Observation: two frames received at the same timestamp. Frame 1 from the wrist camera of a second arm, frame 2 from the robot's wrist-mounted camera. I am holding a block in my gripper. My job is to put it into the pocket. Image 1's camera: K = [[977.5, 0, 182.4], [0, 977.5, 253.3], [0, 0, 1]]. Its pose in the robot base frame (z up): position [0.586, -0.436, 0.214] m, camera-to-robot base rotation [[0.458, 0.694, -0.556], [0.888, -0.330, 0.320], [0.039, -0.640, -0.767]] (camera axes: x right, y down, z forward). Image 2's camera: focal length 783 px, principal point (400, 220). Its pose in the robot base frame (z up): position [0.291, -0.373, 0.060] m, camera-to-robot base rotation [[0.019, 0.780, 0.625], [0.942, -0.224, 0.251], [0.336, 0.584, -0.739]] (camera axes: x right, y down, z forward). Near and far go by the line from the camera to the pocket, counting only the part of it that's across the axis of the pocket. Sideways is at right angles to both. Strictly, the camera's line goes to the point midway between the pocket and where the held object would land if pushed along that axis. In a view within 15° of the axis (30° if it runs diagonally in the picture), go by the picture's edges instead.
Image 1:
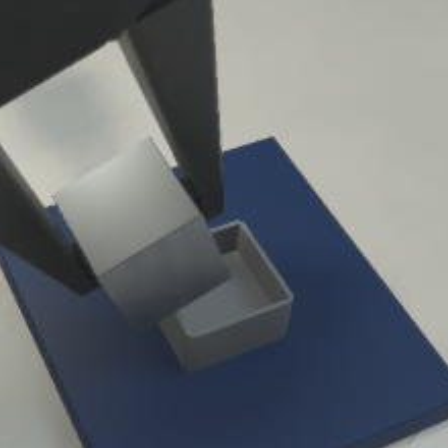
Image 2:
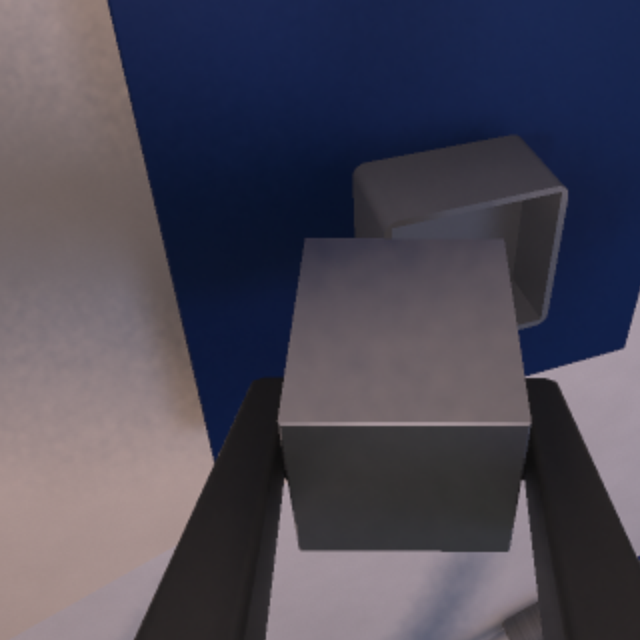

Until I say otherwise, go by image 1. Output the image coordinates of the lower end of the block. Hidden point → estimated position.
(161, 267)
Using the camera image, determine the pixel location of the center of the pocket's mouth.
(217, 276)
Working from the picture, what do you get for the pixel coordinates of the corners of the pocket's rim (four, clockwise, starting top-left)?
(145, 255), (239, 223), (290, 297), (192, 334)
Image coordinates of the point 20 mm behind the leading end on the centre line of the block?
(144, 238)
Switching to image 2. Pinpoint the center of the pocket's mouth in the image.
(473, 278)
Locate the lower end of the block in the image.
(404, 306)
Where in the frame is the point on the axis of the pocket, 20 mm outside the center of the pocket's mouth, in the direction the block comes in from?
(514, 342)
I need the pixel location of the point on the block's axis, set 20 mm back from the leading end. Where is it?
(404, 387)
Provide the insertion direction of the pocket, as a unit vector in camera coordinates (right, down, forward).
[-0.34, -0.58, 0.74]
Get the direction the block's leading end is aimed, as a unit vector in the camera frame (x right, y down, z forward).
[0.00, -0.63, 0.77]
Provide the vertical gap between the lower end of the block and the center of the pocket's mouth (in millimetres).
8.4 mm
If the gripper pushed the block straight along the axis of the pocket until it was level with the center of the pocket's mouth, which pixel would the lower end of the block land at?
(390, 279)
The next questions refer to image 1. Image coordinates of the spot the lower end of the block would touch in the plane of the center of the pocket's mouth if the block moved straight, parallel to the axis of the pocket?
(161, 282)
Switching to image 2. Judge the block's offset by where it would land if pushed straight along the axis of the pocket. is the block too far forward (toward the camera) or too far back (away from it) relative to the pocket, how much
too far forward, 12.5 mm
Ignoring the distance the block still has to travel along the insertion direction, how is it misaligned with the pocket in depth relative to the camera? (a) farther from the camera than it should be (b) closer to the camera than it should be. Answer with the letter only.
b
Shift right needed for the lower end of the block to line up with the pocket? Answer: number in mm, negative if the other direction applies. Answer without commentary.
15.4
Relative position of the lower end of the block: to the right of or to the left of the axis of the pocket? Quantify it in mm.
Left, 15.4 mm
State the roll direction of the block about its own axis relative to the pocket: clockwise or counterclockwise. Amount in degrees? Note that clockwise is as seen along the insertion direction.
Counterclockwise, 1°
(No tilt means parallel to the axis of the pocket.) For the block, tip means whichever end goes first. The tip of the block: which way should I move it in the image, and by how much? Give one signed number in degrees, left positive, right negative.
19°
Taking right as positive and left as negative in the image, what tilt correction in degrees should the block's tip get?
-19°
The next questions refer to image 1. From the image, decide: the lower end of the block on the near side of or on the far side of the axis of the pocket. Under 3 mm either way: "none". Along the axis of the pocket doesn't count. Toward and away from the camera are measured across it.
Near side
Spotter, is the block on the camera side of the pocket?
Yes
